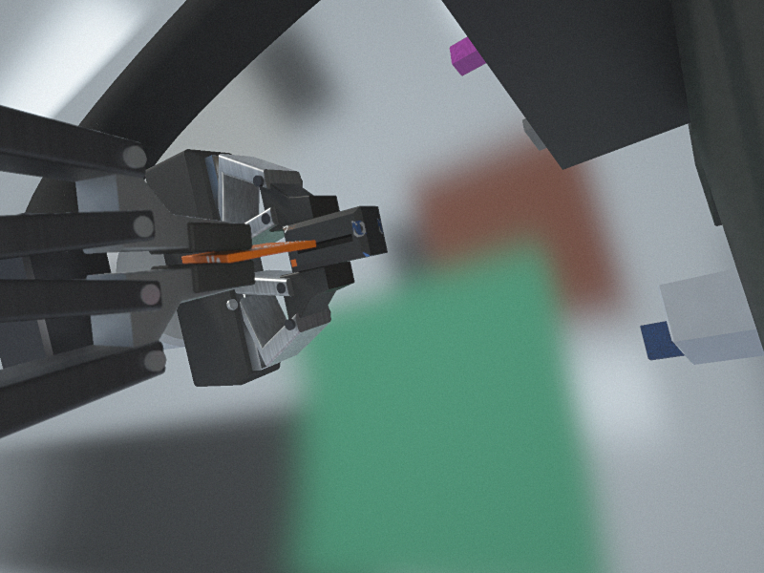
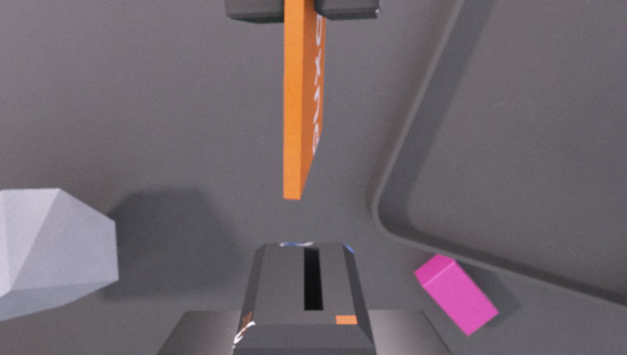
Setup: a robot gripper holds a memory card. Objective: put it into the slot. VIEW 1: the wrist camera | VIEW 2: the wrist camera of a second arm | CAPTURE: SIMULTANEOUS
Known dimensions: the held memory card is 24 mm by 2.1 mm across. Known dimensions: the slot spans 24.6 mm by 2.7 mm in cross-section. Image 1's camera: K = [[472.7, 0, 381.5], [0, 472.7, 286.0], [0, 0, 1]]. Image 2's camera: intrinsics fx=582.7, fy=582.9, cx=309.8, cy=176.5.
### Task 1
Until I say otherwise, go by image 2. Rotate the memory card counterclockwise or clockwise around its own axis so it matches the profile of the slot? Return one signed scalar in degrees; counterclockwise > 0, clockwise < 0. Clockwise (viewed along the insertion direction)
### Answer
8
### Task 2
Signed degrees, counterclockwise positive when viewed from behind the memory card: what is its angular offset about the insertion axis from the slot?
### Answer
-8
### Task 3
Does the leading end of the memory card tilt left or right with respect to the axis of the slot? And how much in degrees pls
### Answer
Left, 1 degree
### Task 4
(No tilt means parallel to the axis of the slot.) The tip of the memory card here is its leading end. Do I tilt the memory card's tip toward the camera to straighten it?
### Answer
Yes.
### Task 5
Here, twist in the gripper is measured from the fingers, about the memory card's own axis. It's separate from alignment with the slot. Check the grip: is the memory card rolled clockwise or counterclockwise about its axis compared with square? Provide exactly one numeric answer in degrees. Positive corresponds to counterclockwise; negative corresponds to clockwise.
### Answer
-1
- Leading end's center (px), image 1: [291, 244]
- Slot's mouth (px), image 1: [323, 244]
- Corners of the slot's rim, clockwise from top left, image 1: [296, 247], [351, 233], [353, 241], [297, 254]
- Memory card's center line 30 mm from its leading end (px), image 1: [209, 258]
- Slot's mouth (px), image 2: [312, 274]
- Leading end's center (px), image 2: [305, 160]
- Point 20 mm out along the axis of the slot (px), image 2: [312, 149]
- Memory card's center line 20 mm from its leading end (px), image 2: [308, 24]
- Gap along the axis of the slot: 18.4 mm
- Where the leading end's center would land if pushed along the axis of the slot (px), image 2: [305, 276]
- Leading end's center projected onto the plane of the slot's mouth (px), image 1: [321, 241]
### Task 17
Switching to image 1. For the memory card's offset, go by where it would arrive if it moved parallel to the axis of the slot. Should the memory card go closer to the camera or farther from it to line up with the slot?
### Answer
Closer
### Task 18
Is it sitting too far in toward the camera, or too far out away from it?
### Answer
Too far out away from it
